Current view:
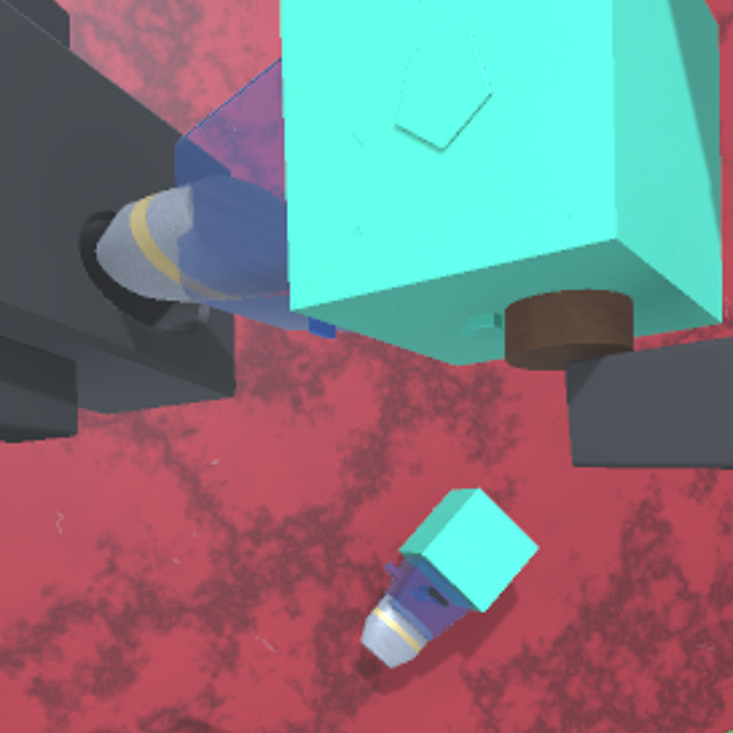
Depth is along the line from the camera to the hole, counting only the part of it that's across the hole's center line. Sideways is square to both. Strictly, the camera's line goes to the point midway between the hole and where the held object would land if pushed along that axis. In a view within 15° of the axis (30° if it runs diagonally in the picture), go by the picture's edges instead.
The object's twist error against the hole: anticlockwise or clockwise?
The twist error is anticlockwise.

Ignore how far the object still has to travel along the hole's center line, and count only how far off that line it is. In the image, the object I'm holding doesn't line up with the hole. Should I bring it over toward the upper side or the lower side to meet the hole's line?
lower

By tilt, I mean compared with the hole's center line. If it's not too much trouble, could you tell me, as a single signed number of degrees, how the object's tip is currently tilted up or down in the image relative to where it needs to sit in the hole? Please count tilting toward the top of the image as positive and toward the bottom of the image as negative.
-3°

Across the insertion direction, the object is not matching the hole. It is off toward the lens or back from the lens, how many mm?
Toward the lens, 2.5 mm.

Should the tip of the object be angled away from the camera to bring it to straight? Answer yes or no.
no

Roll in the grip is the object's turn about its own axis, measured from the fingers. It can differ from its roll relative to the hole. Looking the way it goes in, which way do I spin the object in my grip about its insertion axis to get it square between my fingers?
Counterclockwise

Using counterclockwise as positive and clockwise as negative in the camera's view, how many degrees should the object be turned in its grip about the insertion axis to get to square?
+9°

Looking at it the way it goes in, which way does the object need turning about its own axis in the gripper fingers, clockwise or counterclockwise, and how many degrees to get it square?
9° counterclockwise
